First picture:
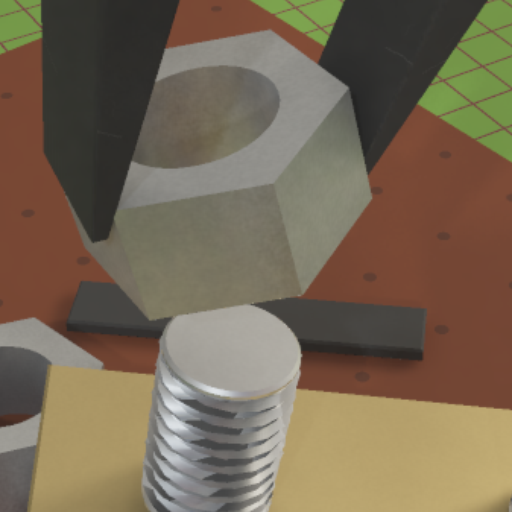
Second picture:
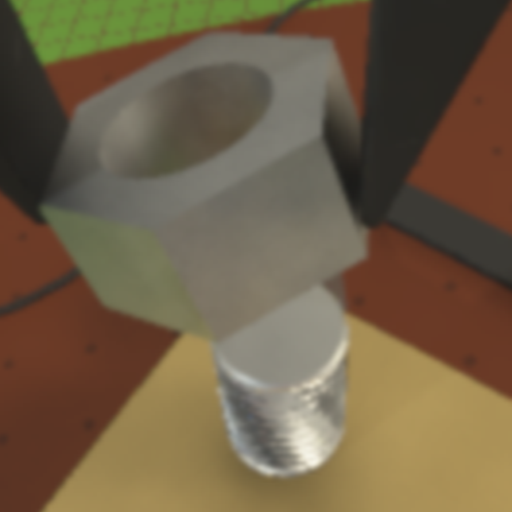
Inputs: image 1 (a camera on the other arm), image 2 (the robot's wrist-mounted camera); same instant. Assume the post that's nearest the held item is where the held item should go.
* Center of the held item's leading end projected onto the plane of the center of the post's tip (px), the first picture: (206, 352)
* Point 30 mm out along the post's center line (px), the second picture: (272, 213)
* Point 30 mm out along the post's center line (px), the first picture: (258, 199)
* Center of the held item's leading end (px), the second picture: (239, 228)
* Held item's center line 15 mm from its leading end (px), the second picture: (199, 148)
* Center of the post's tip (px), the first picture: (232, 344)
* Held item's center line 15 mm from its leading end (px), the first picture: (204, 145)
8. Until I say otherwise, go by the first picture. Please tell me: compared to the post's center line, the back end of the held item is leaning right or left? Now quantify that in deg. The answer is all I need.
20.0° left
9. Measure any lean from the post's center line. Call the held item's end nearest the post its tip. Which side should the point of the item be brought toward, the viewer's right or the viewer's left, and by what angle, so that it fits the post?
The viewer's left, 20.0°
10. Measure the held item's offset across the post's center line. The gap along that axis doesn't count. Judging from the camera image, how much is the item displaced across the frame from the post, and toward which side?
3.9 mm toward the left
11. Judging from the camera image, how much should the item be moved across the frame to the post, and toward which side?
3.9 mm toward the right
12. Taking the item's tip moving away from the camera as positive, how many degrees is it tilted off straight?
2.7°
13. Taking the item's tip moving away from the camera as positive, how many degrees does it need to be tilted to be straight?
-2.7°
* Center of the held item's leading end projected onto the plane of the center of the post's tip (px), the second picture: (250, 327)
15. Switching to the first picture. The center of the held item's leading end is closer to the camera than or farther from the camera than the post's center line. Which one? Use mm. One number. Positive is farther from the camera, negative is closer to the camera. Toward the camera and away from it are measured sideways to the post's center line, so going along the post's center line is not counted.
-2.9
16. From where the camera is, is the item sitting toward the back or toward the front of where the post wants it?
front
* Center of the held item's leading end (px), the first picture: (227, 224)
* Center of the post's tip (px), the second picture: (279, 327)
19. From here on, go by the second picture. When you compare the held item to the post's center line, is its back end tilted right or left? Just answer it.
Left
